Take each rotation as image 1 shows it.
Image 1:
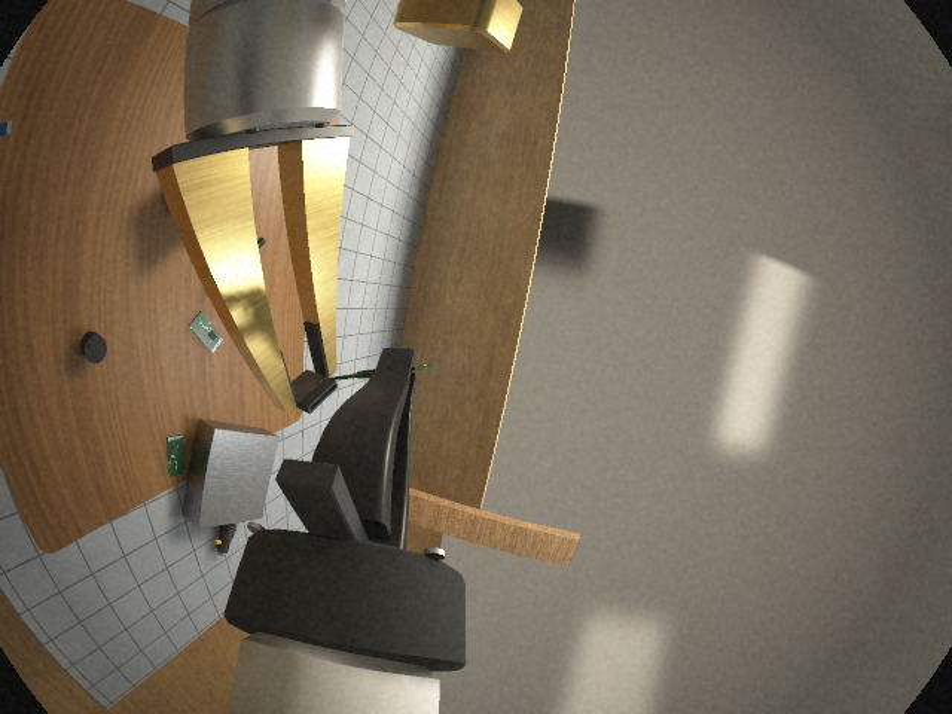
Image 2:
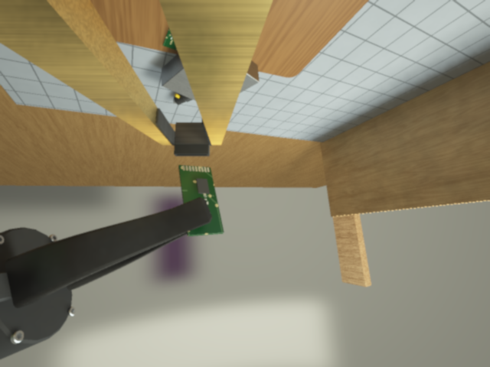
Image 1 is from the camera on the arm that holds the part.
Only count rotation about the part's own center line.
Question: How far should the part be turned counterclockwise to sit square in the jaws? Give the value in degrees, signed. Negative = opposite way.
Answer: 31

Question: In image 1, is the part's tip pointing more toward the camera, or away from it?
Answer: away
